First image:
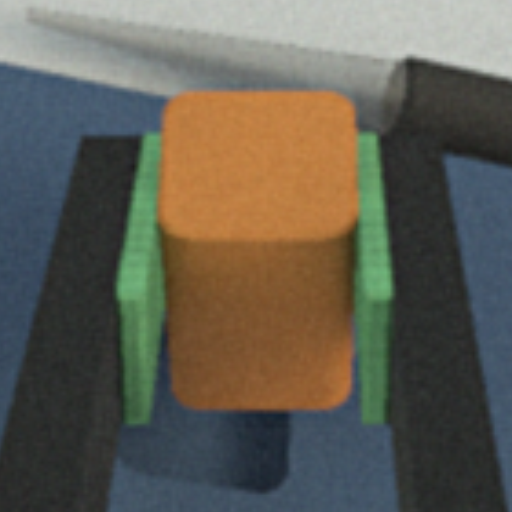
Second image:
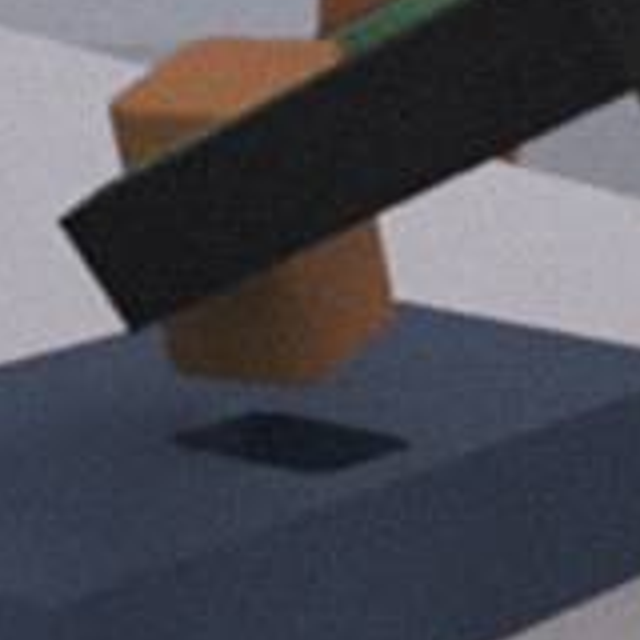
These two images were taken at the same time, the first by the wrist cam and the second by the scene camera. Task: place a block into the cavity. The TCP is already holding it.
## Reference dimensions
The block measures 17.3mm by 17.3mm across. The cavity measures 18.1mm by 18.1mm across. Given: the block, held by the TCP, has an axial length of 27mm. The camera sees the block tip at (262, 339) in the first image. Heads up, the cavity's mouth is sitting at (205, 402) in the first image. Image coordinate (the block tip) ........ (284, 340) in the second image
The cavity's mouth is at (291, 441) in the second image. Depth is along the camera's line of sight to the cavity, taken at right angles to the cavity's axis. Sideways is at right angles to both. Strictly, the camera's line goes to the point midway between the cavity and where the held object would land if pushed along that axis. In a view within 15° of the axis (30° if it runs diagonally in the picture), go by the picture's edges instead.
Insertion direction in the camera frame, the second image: [-0.08, 0.95, 0.32]
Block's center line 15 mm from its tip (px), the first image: (260, 243)
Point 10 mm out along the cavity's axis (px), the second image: (296, 337)
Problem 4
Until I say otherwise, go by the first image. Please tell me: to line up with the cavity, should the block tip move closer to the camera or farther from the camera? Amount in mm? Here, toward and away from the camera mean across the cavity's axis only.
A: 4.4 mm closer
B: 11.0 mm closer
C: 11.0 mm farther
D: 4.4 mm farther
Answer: A
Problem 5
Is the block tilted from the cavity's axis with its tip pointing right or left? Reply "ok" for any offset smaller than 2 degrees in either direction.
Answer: Right
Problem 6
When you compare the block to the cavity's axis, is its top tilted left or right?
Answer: Left
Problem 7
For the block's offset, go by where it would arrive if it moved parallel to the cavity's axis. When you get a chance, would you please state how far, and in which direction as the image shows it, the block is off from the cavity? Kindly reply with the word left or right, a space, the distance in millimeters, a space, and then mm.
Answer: right 1.5 mm
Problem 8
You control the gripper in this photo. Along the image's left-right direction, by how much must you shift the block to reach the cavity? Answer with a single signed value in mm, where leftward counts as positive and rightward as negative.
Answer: +1.5 mm
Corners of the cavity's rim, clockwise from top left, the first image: (123, 310), (291, 340), (288, 497), (111, 470)
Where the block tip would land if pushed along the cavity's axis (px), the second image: (279, 429)
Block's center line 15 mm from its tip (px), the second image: (251, 194)
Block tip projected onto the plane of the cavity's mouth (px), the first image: (237, 379)
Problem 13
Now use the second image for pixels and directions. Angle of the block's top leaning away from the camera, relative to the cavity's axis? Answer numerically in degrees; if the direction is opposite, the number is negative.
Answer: -12.6
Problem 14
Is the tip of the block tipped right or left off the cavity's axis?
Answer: Right
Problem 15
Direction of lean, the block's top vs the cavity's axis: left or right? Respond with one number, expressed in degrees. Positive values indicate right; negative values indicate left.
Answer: -14.4
